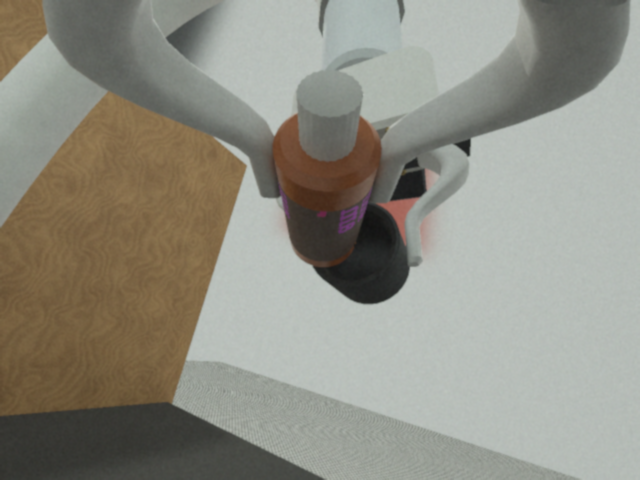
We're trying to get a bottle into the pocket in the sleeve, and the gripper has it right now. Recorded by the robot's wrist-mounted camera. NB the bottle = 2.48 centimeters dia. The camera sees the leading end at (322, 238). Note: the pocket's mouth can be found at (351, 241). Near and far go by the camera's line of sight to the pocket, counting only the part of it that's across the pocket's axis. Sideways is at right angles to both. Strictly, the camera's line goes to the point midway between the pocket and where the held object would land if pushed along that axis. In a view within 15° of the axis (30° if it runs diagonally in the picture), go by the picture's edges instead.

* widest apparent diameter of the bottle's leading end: 54 px
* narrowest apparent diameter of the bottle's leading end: 49 px
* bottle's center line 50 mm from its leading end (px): (327, 146)
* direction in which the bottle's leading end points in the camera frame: [-0.01, 0.41, 0.91]
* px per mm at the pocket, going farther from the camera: 2.2
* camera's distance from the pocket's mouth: 11.7 cm
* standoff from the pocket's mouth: 7 mm
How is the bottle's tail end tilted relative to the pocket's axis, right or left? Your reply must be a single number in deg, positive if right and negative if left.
+18
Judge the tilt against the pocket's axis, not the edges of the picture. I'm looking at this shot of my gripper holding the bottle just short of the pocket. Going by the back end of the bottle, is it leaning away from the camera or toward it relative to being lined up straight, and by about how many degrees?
Toward the camera, 15°
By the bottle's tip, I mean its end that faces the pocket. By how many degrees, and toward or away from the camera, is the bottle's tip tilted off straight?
15 degrees, away from the camera.
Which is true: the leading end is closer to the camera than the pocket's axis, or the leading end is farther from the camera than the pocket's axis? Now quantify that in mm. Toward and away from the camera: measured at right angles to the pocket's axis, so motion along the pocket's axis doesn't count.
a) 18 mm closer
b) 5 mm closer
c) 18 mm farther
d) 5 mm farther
d
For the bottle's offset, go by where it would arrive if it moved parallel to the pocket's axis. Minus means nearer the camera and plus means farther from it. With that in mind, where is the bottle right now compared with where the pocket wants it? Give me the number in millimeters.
+5 mm
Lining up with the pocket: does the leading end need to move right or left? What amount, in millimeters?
right, 8 mm
